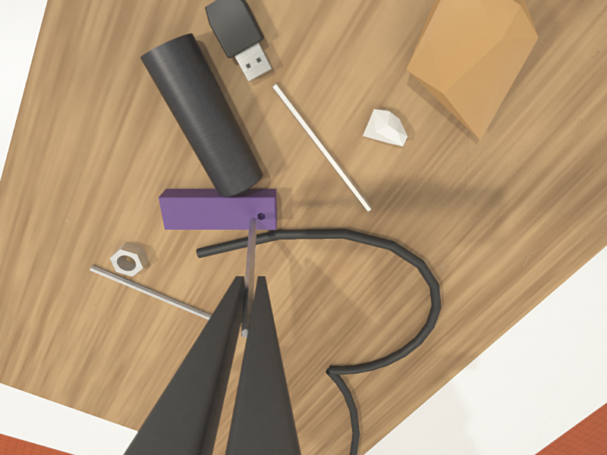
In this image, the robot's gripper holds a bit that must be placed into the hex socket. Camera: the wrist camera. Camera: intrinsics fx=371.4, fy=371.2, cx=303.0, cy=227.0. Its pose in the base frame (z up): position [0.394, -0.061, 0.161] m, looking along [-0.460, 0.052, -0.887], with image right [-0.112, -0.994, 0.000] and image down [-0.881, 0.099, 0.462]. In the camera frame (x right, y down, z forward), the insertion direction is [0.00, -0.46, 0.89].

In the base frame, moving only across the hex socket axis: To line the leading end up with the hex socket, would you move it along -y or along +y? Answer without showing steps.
-y
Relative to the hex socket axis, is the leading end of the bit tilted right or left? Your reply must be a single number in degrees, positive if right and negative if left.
-5
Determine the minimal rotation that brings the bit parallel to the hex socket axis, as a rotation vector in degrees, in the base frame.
[-5, 1, 0]
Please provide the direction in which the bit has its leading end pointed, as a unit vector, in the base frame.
[0.01, 0.09, -1.00]
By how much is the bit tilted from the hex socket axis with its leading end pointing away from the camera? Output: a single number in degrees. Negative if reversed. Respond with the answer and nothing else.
1
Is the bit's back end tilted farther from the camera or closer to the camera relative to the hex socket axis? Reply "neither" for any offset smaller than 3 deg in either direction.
neither
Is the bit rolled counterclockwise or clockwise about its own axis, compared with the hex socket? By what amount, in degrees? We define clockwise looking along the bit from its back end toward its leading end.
Unclear from this view: probably between 6 deg clockwise and 30 deg counterclockwise. A closer look or another angle would help.
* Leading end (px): [253, 220]
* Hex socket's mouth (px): [261, 216]
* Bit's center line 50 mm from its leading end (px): [249, 277]
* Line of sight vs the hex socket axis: 27 deg
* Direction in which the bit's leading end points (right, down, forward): [-0.09, -0.46, 0.88]
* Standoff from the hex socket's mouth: 0.0047 m
